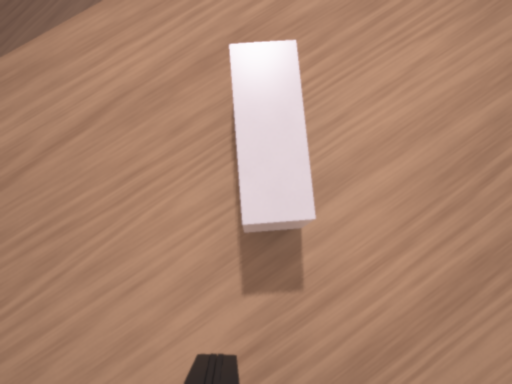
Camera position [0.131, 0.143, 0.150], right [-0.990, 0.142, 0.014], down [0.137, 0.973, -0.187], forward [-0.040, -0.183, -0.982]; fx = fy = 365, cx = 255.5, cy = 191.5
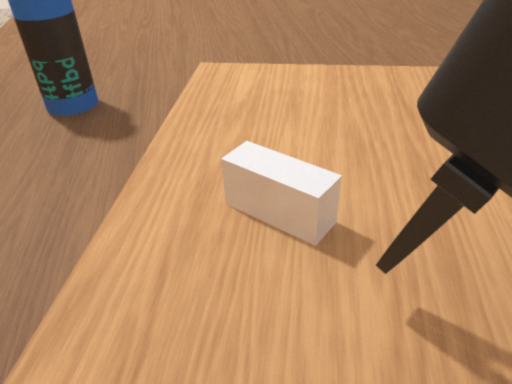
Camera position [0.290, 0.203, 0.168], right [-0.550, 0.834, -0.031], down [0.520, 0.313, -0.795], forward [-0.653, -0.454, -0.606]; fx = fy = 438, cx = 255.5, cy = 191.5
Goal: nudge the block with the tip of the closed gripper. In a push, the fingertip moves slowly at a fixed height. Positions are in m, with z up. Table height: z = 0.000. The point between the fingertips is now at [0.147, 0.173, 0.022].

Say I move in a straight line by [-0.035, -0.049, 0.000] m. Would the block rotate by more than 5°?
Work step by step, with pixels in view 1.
The push goes from [217, 360] to [298, 198].
In view 1, it goes mostly up.
The center of mass is at [268, 143]. Projected to the push's height, it's at [269, 138].
The push's line passes right of the center of mass.
Pushing up, right of the center of mass, turns it counterclockwise.
Answer: Yes
